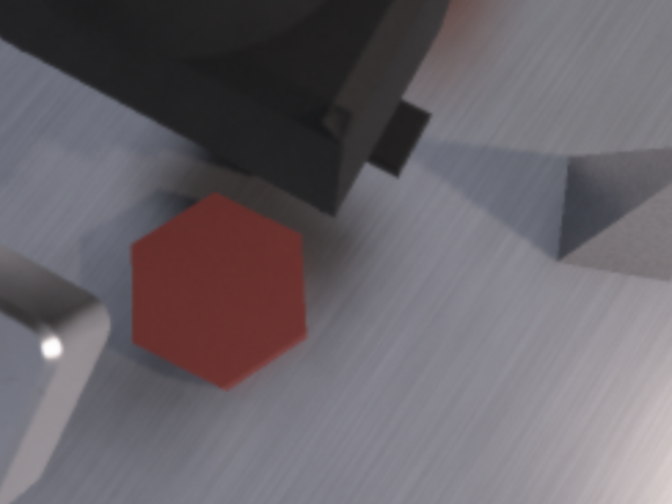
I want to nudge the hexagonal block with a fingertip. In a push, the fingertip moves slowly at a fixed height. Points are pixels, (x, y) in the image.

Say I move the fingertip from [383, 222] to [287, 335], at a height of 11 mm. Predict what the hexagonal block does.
It slides, and turns clockwise by about 20° (seen from above).
